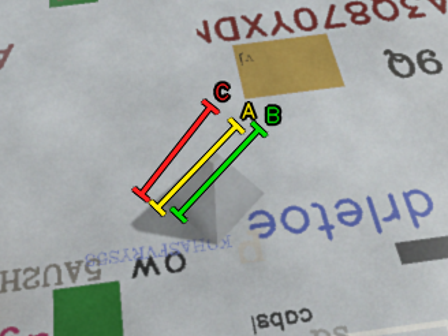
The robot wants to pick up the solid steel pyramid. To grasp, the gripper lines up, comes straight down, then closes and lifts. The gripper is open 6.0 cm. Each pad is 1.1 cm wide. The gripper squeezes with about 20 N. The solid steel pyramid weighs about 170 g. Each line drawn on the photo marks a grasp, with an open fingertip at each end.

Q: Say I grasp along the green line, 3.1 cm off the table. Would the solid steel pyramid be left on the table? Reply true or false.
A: false
